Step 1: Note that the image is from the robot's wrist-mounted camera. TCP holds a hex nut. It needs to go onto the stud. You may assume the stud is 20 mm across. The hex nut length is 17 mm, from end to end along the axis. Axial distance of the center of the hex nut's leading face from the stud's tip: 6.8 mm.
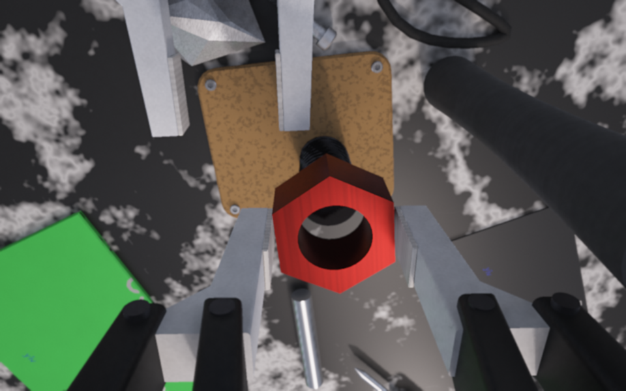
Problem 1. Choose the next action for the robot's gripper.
It's lined up and straight, so slide it straight on.
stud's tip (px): [329, 200]
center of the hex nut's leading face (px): [331, 209]
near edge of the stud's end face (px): [326, 174]
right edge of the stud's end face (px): [357, 196]
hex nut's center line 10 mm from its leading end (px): [333, 226]
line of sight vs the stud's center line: 27 degrees
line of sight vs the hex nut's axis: 28 degrees
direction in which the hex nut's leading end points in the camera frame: [-0.02, -0.43, 0.90]
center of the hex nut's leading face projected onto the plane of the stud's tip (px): [329, 200]
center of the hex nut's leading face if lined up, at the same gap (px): [330, 210]
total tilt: 0 degrees
